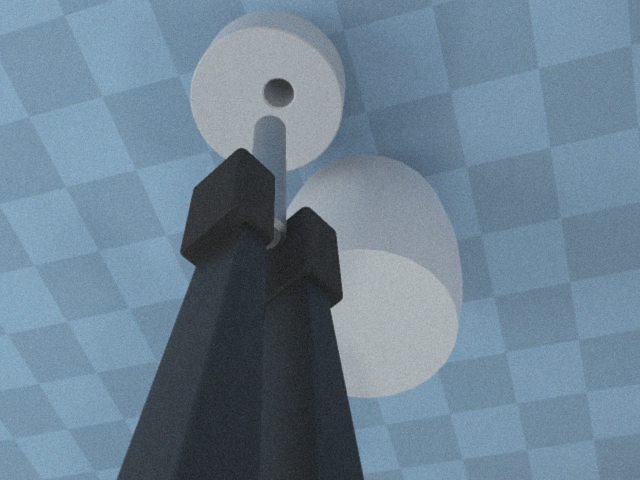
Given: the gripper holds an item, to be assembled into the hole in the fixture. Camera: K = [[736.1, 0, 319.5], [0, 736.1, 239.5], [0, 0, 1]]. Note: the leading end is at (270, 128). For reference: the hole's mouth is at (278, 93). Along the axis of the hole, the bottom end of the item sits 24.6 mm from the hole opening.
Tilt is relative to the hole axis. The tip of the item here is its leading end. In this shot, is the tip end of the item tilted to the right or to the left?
It's tilted to the left.
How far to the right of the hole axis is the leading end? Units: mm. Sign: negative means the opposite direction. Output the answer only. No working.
0.6
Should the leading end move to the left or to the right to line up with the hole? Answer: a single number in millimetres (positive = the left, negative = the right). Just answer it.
0.6
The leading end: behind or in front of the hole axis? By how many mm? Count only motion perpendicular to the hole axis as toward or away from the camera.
0.9 mm in front
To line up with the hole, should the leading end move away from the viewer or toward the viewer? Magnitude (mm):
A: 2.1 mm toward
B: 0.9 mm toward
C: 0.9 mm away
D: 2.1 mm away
C
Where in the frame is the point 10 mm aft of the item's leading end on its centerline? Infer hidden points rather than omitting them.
(269, 147)
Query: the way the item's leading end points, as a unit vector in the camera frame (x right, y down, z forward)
[-0.04, -0.54, 0.84]
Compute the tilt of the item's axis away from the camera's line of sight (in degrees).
24
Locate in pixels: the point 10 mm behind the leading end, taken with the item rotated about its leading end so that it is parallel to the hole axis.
(264, 146)
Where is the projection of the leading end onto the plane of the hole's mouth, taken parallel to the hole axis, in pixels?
(282, 91)
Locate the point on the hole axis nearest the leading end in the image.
(266, 131)
